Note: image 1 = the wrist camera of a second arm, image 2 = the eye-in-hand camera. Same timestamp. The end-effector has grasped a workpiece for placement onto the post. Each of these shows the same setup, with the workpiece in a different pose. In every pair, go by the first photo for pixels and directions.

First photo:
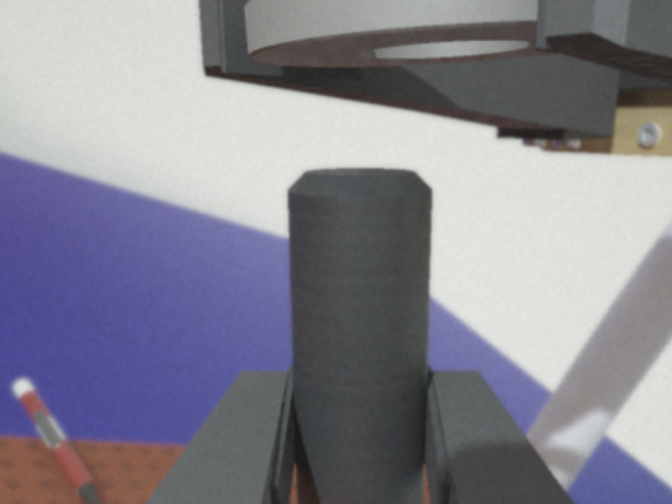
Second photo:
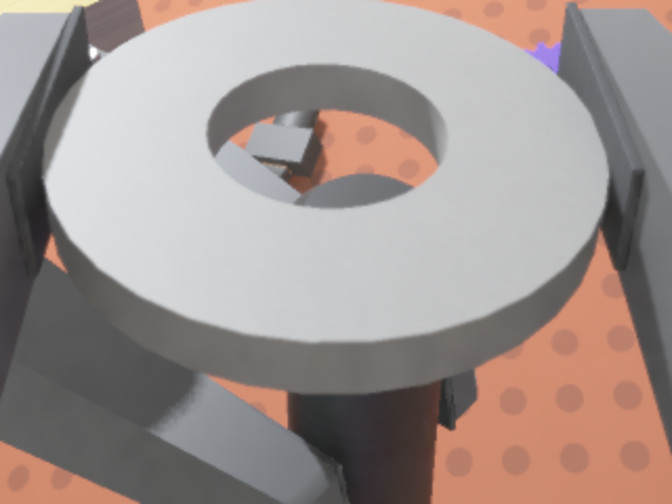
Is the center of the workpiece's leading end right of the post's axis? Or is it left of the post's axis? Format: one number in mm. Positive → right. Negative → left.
+9

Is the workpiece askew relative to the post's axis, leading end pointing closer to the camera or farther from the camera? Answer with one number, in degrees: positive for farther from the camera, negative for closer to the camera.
0

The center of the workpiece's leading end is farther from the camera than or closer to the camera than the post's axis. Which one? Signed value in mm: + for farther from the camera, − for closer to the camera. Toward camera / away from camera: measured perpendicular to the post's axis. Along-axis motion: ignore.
+4
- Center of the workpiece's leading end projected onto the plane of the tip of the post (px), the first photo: (440, 168)

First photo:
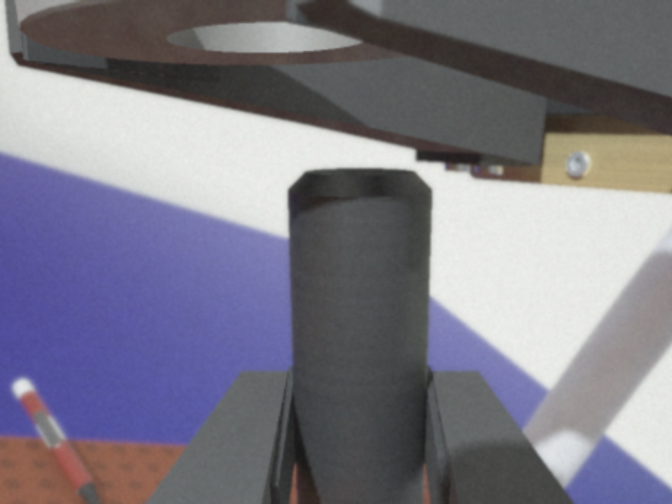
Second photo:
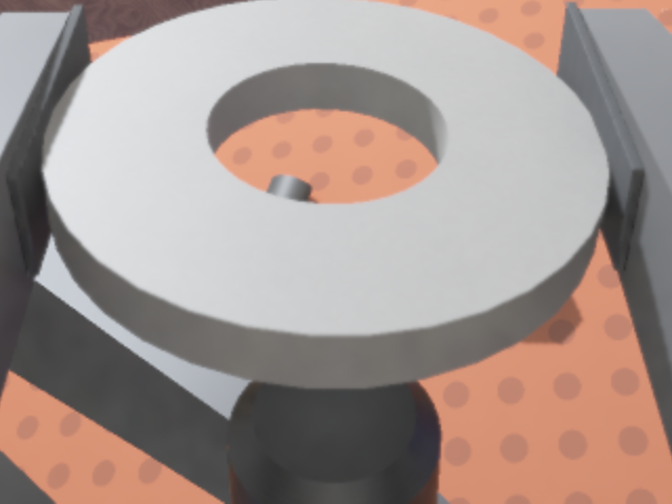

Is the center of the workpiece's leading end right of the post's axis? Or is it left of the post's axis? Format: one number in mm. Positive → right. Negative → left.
-9

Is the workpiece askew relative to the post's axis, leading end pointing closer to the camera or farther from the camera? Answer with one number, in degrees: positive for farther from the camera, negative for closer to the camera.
-2

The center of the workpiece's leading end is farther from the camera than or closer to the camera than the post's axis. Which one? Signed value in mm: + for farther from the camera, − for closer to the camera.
-8
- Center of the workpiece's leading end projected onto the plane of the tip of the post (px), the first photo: (274, 177)

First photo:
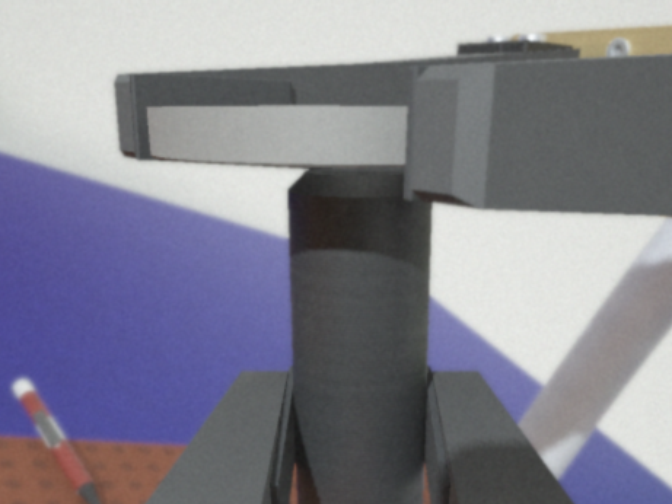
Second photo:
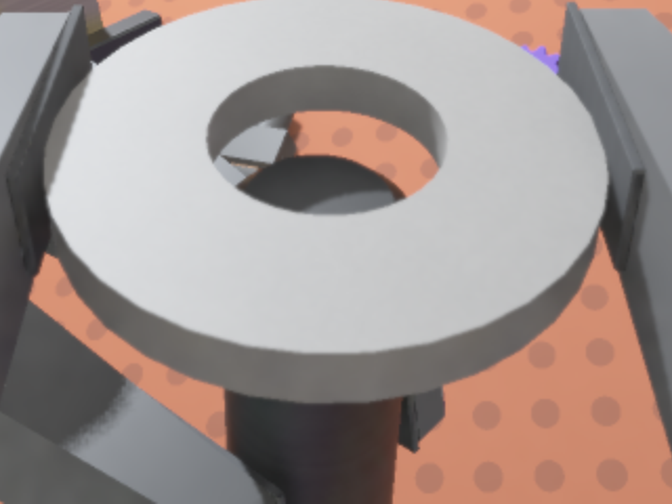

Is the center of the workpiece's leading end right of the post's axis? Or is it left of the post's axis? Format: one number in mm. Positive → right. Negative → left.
-1

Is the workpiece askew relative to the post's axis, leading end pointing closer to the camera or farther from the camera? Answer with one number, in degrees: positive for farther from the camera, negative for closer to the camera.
0

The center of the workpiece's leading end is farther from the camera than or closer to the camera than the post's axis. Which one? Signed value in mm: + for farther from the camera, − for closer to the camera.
0
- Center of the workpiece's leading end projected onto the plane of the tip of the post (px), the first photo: (352, 171)

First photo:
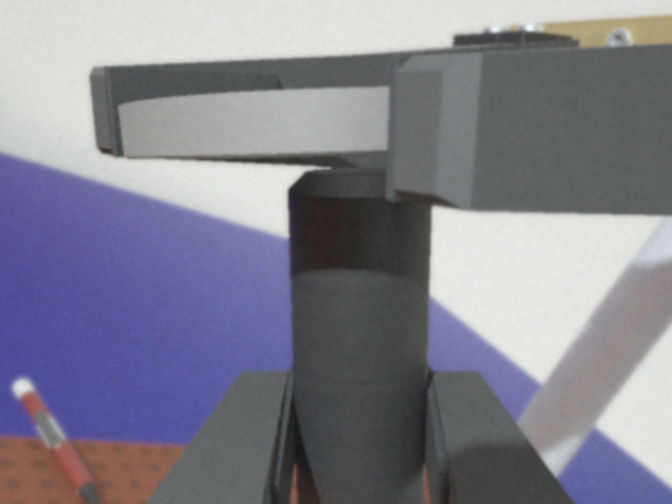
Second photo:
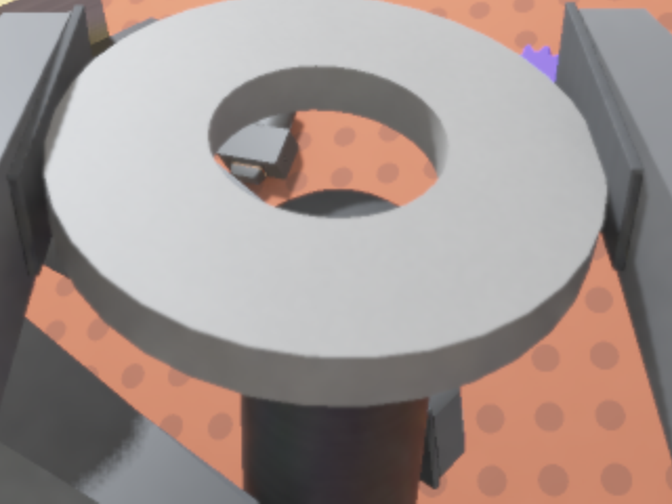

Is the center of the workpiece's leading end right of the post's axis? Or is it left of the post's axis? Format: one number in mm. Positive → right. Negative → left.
-2

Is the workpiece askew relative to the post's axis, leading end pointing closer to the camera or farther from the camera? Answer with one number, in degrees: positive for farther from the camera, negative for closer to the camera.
-2

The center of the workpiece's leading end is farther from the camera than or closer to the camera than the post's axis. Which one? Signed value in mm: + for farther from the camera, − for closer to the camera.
-4
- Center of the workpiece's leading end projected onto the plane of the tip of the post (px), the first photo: (338, 174)

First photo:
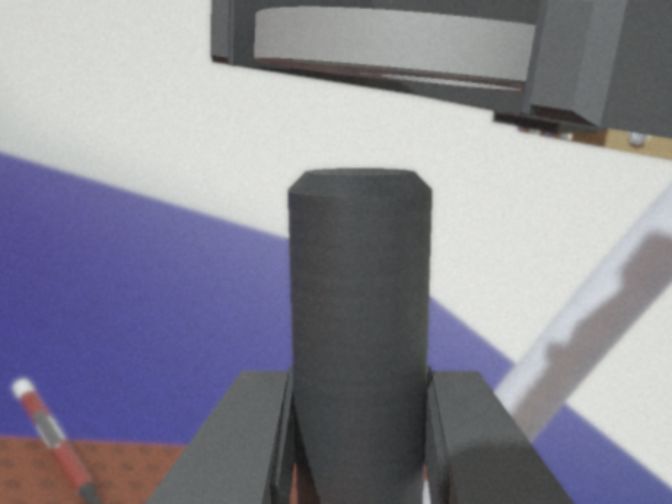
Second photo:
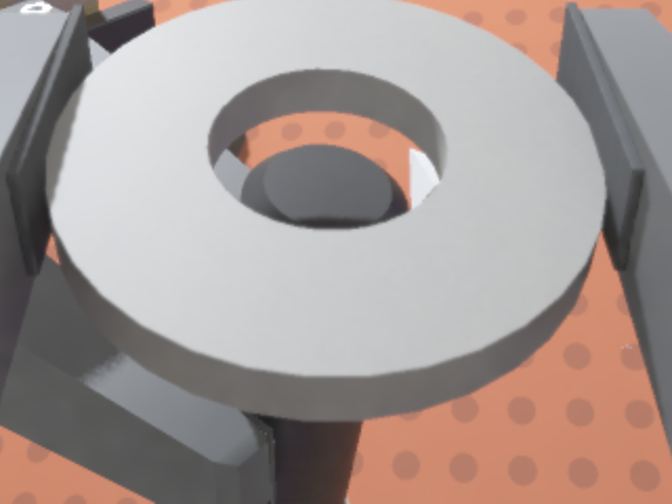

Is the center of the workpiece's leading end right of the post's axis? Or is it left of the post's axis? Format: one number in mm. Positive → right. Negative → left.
+9

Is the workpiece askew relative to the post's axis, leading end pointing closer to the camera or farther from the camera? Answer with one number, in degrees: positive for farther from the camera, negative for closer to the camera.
+1

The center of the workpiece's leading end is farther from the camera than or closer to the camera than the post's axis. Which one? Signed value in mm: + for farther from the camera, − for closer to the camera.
+7
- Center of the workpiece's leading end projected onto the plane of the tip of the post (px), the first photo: (438, 167)
